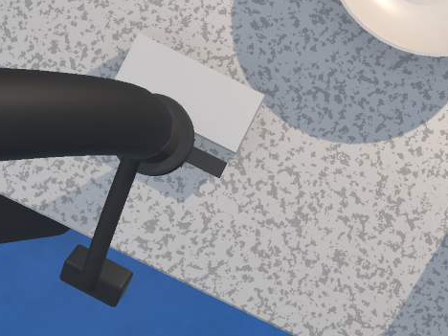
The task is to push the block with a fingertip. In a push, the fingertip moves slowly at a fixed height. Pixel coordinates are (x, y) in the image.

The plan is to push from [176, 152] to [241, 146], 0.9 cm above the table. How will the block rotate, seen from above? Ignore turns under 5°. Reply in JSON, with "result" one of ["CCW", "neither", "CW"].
{"result": "CCW"}
